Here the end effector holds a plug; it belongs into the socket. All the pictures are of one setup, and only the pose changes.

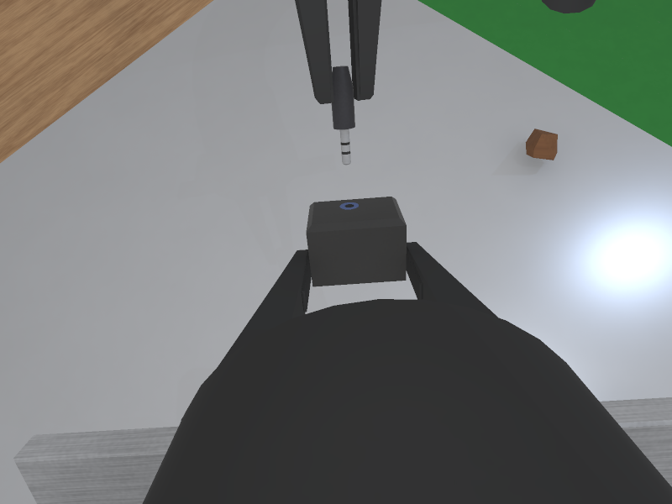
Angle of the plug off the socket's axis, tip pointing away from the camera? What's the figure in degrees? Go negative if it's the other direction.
0

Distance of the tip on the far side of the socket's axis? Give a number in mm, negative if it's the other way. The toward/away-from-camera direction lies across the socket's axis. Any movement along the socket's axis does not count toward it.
0.0

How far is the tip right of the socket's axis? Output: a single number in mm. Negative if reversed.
0.0

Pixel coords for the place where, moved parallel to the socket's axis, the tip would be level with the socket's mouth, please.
(349, 205)

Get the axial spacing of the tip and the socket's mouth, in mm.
17.6

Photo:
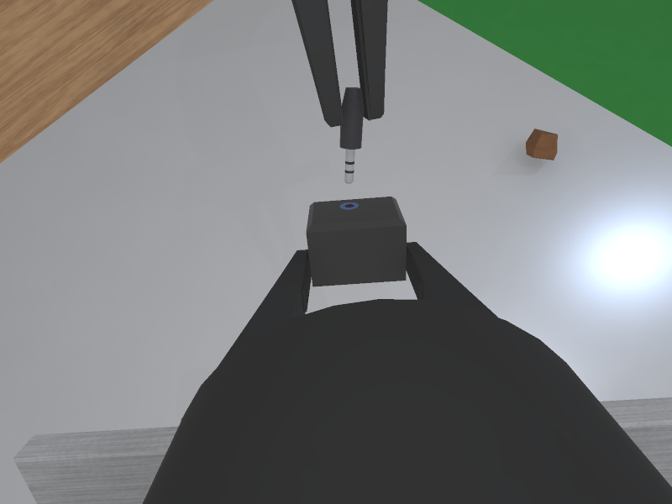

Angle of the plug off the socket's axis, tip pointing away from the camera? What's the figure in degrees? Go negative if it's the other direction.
-1

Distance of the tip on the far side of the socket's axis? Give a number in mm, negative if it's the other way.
-2.1

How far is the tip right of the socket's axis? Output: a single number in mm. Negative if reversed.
0.4

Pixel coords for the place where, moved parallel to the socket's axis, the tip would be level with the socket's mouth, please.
(350, 207)

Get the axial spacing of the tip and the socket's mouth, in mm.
10.7

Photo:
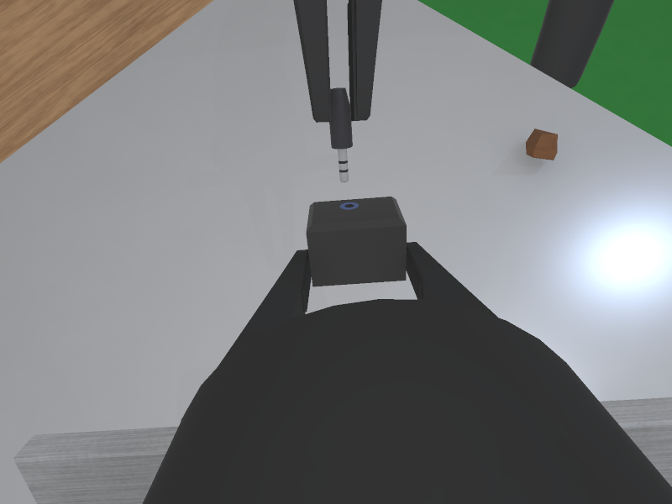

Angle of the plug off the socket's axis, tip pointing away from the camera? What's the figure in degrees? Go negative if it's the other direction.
0

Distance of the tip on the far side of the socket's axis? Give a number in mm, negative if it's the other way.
0.3

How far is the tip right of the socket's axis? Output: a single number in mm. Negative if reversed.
-1.3

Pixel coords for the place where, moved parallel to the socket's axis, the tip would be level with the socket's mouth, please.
(346, 205)

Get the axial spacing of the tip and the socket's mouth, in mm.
10.5
